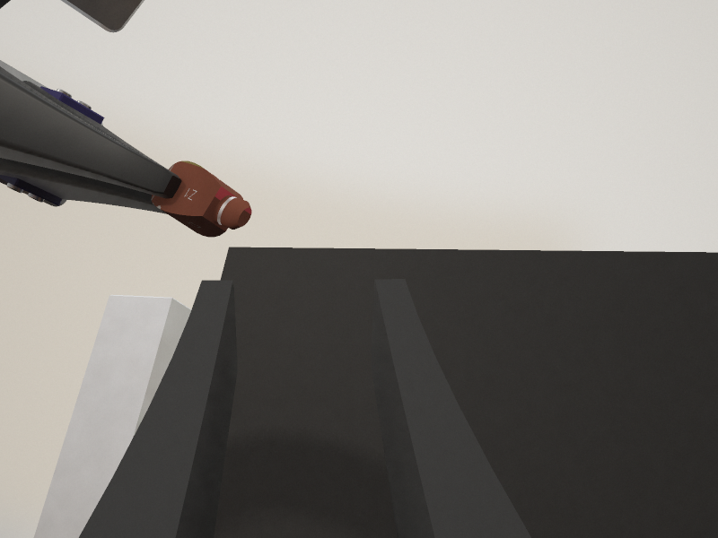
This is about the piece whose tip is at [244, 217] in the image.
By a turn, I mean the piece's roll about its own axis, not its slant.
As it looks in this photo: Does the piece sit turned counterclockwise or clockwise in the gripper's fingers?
clockwise
